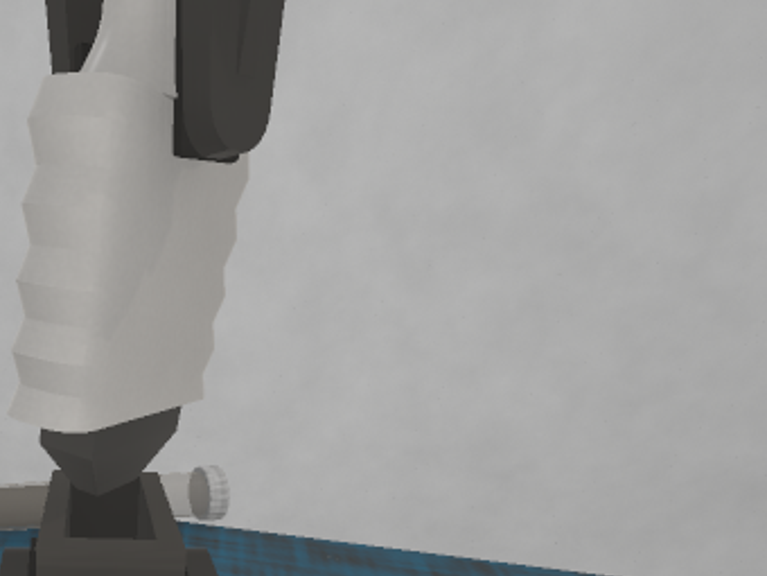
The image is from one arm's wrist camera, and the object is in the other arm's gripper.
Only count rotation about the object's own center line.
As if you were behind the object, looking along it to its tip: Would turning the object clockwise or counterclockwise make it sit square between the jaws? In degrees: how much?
clockwise, 20°
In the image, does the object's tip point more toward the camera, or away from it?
away
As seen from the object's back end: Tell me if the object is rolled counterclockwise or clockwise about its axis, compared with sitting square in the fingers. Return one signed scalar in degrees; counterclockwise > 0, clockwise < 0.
20
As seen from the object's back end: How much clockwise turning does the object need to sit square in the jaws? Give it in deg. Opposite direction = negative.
20
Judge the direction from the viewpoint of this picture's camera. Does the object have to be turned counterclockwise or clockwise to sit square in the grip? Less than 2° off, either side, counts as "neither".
clockwise
